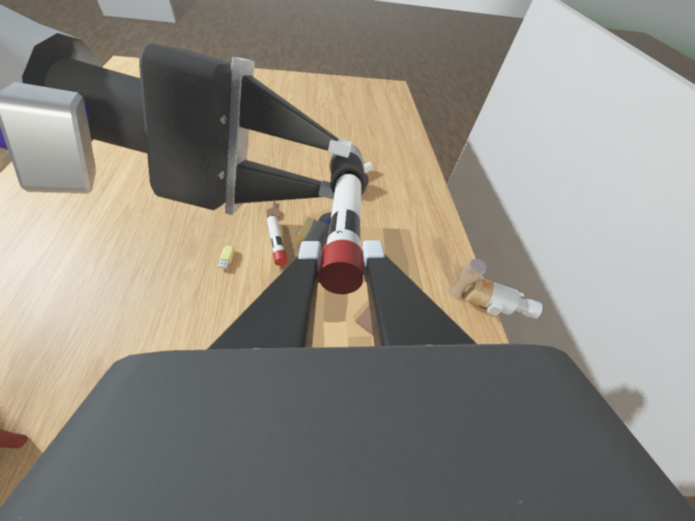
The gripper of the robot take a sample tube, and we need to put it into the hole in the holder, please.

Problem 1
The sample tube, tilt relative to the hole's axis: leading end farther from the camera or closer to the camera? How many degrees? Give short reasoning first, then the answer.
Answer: If it were straight, the sample tube would be seen about 18° from end-on
It's seen about 26° from end-on
Its rear end leans 26 - 18 = 8° farther from the camera, so its leading end points closer to the camera
Answer: closer, 8 degrees
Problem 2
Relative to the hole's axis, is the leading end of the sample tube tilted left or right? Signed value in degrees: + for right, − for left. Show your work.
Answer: Leading end at [348, 185]
50 mm back along its center line: [344, 230]
If it were straight, that would be at [351, 218]
The difference has a component of 7.6 px left
At about 2.02 px/mm, that's 7.6 / 2.02 = 3.8 mm
Its rear end leans asin(3.8 / 50) = 4° that way, so its leading end points right
Answer: +4
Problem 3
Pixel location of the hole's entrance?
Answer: [348, 183]
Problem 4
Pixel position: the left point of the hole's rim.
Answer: [335, 185]
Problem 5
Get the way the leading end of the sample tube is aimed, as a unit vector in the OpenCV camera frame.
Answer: [0.04, -0.65, 0.76]
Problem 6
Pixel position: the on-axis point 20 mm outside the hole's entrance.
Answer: [349, 194]
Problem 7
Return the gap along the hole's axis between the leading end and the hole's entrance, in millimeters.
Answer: 3.2 mm
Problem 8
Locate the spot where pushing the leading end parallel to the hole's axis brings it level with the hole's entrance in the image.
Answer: [348, 183]
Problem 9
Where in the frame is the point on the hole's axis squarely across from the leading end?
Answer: [348, 185]
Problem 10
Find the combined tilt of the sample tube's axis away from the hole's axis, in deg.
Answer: 9 degrees
